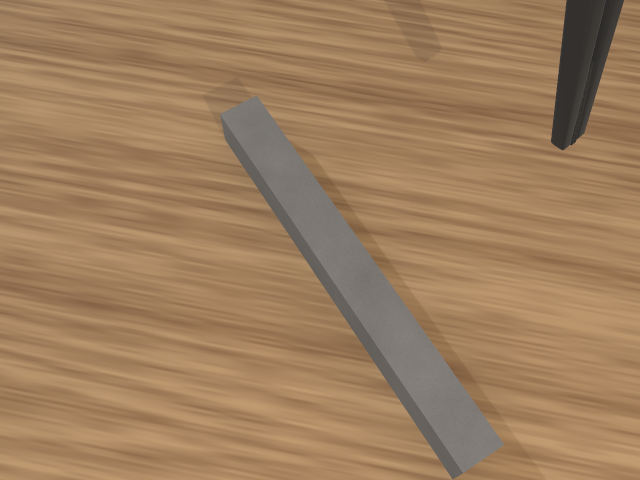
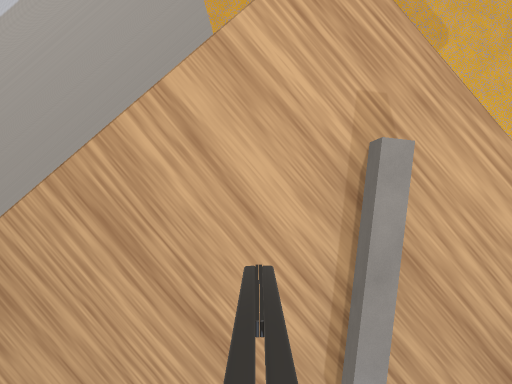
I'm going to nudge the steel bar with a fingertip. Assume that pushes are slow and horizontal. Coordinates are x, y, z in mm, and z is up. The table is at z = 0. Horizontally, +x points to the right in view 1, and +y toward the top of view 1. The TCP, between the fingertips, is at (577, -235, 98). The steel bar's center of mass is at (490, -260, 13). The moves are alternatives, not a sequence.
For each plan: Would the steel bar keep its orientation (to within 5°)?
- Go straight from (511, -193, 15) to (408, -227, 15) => No
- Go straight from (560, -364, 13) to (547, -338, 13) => Yes
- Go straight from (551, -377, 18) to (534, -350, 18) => Yes
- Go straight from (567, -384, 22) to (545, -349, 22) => Yes
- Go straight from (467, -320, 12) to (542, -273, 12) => No
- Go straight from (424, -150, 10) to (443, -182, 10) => Yes
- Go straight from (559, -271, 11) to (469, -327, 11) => No
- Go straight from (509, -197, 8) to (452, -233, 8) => No
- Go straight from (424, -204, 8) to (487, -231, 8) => No
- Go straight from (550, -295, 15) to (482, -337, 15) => No
